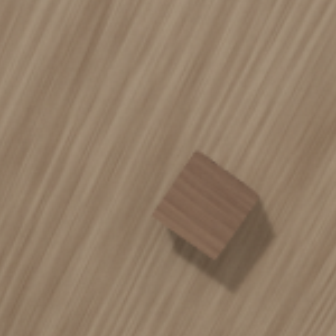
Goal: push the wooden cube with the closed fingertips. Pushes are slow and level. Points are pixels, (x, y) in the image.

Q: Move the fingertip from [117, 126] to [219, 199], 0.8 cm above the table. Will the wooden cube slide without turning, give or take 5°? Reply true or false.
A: false
